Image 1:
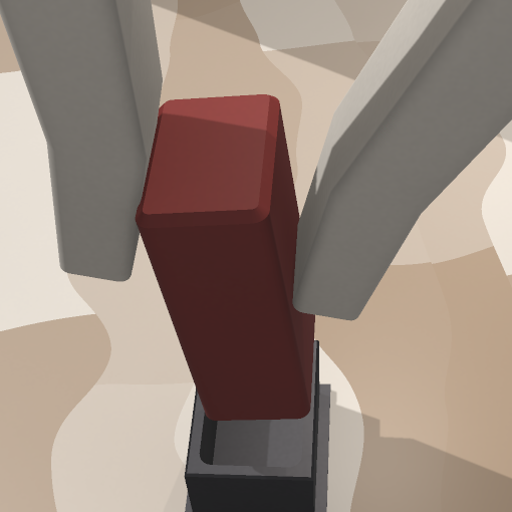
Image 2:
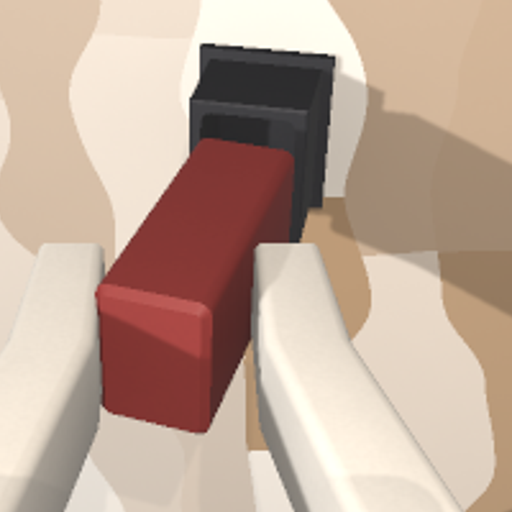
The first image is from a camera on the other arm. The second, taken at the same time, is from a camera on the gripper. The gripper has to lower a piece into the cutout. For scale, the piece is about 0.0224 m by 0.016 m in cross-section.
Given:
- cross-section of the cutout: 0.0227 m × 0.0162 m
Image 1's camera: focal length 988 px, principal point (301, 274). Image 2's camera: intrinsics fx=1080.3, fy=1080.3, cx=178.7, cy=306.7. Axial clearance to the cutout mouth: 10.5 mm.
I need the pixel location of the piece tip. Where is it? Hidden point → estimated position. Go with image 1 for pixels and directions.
(263, 361)
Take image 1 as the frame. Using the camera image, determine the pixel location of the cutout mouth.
(254, 404)
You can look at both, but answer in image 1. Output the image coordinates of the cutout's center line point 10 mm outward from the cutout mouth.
(251, 370)
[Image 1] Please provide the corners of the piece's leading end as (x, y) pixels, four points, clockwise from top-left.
(226, 311), (309, 309), (303, 416), (213, 418)
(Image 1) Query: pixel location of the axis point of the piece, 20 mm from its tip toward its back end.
(242, 280)
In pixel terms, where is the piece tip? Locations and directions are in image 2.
(245, 202)
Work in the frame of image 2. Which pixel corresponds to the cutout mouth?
(245, 176)
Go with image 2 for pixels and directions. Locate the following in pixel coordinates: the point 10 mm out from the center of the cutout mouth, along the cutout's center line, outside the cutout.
(234, 205)
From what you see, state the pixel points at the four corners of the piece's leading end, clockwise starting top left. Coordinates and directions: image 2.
(206, 140), (289, 154), (282, 260), (204, 246)
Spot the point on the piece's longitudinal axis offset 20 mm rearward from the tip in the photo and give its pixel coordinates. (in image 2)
(208, 266)
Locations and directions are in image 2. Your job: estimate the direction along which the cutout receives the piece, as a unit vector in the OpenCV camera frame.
[0.23, -0.58, 0.78]
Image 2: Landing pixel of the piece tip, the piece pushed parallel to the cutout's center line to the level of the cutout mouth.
(256, 171)
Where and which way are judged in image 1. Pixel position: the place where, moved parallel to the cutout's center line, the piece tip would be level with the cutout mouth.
(266, 397)
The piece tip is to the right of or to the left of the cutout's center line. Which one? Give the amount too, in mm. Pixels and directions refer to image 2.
1.4 mm right
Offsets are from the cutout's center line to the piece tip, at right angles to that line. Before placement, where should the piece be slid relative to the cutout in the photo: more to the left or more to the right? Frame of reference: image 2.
It should be slid more to the left.
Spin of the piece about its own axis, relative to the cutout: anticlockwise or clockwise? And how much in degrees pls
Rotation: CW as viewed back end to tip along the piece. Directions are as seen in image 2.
0 deg
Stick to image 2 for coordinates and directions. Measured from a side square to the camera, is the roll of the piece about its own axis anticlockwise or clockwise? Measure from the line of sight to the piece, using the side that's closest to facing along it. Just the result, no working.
Anticlockwise
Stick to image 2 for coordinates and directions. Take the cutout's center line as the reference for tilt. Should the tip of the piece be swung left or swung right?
It should be swung left.
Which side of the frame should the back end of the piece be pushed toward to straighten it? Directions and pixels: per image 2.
Right
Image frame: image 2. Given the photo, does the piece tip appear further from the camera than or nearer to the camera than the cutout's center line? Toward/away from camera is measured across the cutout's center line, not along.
Nearer
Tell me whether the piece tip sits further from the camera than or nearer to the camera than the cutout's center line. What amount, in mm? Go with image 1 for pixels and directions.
1.0 mm further
